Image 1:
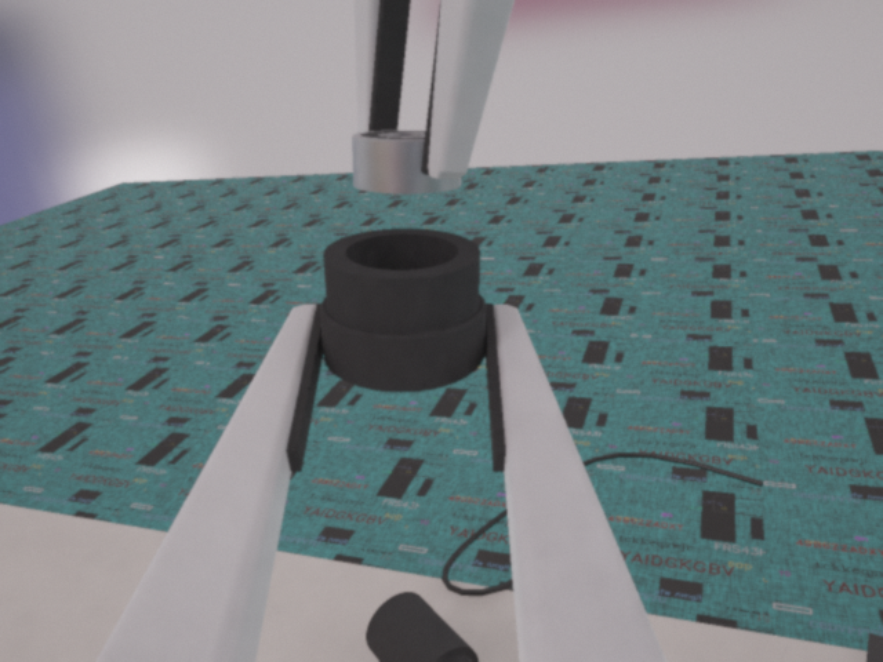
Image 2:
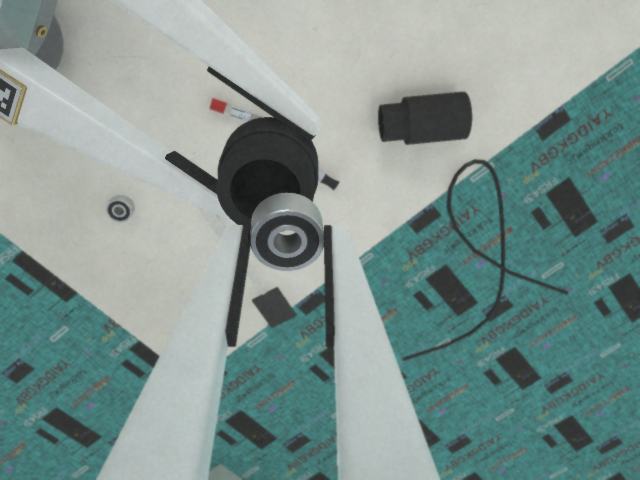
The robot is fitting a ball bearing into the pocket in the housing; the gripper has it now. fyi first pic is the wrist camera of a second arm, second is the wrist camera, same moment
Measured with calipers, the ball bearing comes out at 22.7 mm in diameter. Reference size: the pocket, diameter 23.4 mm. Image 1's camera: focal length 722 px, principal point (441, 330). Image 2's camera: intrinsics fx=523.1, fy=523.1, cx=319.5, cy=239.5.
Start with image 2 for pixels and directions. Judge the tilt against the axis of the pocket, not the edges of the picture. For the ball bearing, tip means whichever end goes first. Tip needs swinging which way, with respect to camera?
Away from the camera.
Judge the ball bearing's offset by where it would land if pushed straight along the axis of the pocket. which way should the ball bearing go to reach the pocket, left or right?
left
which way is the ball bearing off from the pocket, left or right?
right
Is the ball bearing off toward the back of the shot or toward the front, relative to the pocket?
Toward the back
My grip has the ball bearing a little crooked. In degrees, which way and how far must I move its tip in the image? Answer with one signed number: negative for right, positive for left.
-4.1°
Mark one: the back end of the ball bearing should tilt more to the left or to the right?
left
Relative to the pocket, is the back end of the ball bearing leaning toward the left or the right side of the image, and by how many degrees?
Toward the right side, 4.1 degrees
